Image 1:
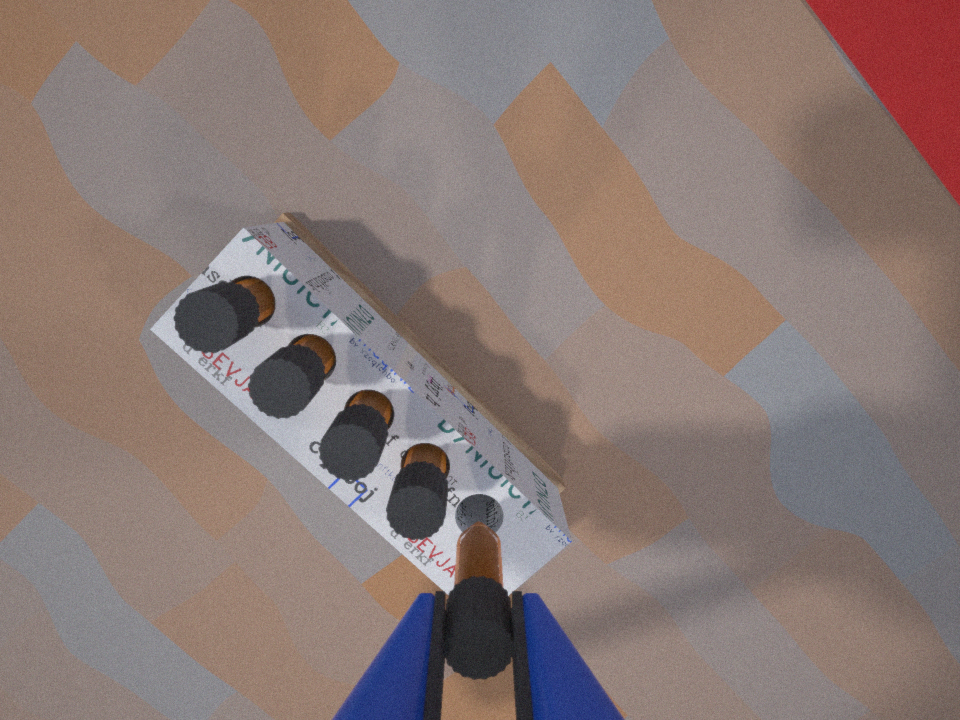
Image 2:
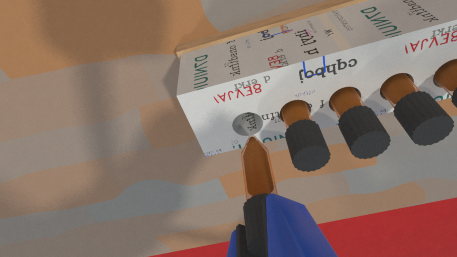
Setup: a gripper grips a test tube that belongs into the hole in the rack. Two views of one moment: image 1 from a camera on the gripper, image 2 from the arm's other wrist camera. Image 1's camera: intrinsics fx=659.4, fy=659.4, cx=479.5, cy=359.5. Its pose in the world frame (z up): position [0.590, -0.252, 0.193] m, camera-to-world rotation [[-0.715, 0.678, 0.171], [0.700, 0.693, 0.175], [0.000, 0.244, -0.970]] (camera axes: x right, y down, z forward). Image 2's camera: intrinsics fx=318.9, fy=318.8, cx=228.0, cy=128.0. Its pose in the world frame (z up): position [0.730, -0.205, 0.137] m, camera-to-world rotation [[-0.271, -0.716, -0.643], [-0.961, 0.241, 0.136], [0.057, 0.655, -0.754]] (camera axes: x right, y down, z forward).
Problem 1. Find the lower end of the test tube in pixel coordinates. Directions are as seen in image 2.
(252, 137)
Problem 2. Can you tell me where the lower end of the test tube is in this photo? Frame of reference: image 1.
(478, 526)
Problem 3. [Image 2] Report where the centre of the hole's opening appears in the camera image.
(247, 124)
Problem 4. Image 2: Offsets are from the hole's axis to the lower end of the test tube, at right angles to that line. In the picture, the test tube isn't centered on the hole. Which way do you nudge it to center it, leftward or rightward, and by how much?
Leftward, 0.9 mm
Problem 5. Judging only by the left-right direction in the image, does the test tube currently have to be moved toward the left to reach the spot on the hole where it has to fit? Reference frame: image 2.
Yes
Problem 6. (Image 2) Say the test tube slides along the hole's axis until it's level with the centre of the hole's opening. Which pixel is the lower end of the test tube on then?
(250, 125)
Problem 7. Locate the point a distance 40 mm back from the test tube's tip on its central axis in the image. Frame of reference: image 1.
(478, 631)
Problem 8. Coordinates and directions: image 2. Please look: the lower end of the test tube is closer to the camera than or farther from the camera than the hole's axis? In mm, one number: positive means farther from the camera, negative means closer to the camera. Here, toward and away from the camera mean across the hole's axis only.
0.6
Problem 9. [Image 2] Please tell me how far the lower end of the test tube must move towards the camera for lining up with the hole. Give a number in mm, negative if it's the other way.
0.6
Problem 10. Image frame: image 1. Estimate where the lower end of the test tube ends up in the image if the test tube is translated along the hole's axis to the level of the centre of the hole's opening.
(478, 512)
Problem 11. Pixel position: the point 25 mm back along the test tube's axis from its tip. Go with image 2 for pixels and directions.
(260, 188)
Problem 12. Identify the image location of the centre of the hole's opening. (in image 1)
(479, 516)
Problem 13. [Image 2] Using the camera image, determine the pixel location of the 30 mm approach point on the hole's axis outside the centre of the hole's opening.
(256, 182)
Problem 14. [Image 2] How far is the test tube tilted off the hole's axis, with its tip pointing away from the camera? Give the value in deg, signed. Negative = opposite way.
0.0
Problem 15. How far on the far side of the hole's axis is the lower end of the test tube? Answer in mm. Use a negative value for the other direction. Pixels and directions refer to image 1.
-1.0
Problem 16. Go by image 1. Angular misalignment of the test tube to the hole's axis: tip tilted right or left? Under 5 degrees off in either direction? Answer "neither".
neither
